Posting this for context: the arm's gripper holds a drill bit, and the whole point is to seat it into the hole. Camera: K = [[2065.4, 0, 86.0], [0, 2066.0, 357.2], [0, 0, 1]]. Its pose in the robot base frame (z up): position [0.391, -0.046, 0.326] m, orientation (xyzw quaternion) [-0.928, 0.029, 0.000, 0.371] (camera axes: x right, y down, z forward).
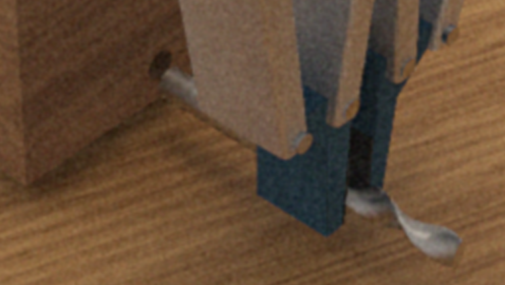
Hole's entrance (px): [160, 65]
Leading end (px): [166, 80]
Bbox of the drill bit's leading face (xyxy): [157, 68, 175, 92]
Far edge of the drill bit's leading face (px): [172, 84]
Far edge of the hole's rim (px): [168, 69]
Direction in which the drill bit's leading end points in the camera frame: [-0.71, -0.50, 0.50]
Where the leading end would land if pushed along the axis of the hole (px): [150, 71]

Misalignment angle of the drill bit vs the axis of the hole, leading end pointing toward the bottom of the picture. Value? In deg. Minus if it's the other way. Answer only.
0

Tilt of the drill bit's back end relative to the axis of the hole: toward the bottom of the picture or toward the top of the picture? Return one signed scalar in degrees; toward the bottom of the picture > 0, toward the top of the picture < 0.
0

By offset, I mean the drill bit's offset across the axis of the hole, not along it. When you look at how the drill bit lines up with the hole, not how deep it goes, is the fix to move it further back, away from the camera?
Yes

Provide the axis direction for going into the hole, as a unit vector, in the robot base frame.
[-0.67, 0.74, 0.00]

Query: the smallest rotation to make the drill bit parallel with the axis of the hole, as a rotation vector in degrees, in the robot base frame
[0, 0, 0]
